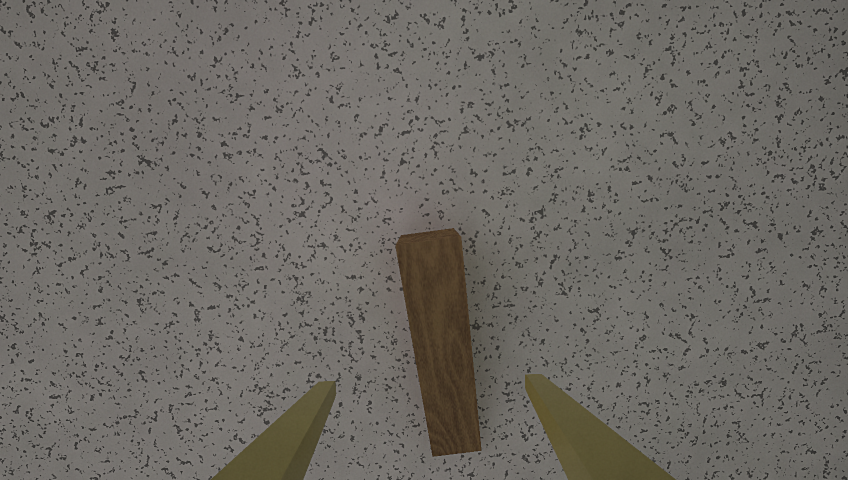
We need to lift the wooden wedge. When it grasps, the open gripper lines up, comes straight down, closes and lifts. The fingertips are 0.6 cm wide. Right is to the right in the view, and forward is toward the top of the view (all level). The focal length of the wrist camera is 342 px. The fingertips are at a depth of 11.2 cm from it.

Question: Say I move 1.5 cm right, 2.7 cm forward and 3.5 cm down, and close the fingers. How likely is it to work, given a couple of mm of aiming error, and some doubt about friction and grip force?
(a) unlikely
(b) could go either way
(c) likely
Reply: c
